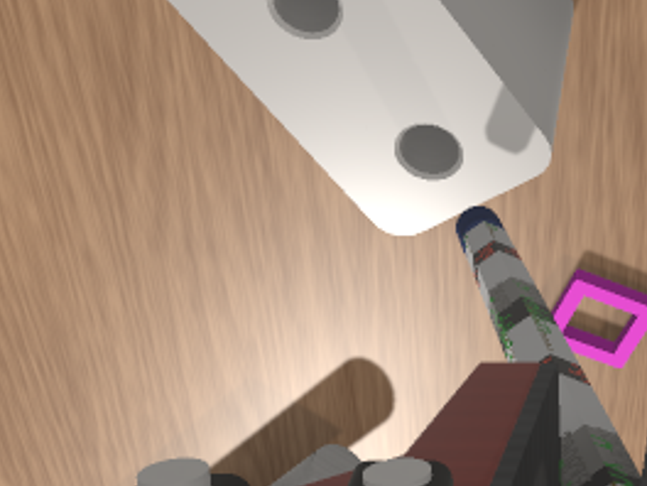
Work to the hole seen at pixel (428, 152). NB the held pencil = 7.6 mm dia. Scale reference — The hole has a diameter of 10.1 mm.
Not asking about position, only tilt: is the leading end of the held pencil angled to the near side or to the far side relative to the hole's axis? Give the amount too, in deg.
Far side, 28°
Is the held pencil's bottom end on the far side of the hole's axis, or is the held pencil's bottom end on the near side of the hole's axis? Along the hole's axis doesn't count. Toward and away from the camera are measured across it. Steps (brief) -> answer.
Leading end at (477, 226), hole at (428, 152)
Gap along the axis ≈ 7.8 mm
Pushed straight in, it lands at (483, 199)
Its miss has a component of 31.8 px to the far side
Scale that way ≈ 4.63 px/mm
Offset = 31.8 / 4.63 = 6.9 mm
So: Far side
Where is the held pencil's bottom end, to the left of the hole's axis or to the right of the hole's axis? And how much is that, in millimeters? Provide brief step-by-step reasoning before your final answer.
Leading end at (477, 226), hole at (428, 152)
Gap along the axis ≈ 7.8 mm
Pushed straight in, it lands at (483, 199)
Its miss has a component of 64.5 px right
Scale that way ≈ 5.91 px/mm
Offset = 64.5 / 5.91 = 10.9 mm
So: Right, 10.9 mm
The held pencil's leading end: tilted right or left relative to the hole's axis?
Left
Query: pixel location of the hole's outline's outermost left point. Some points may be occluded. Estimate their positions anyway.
(399, 144)
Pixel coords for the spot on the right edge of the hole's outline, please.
(458, 159)
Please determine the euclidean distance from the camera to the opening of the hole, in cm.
22.7 cm
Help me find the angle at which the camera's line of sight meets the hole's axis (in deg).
36°
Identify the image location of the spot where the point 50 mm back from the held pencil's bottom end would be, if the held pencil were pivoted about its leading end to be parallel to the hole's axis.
(431, 442)
